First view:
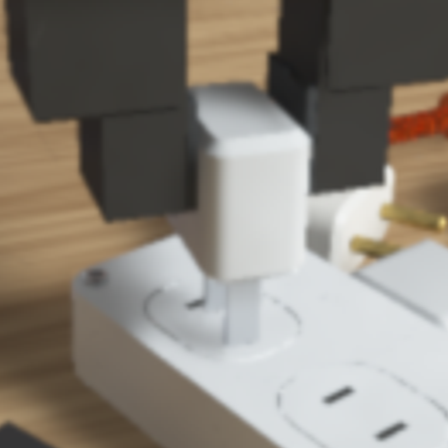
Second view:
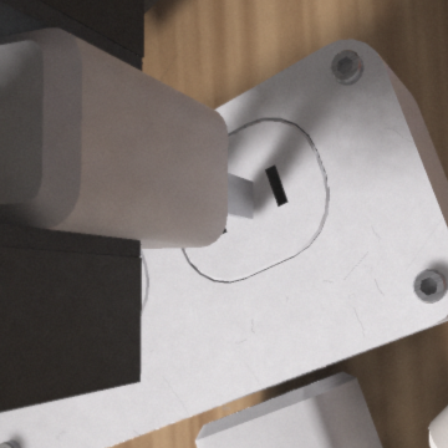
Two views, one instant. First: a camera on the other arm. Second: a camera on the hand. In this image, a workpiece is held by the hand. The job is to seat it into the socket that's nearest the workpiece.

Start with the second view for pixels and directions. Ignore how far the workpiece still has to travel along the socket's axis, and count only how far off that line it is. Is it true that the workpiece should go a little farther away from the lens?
No
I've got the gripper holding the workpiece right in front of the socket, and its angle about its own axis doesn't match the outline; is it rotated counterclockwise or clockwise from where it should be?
It's rotated 21° clockwise from where it should be.
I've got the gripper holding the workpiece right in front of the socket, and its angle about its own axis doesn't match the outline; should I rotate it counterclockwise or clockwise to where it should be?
Rotate it 21° counterclockwise.
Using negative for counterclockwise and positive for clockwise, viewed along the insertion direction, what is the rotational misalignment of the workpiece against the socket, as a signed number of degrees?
+21°
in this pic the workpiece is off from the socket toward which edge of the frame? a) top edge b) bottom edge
b
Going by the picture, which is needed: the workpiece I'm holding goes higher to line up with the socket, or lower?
higher
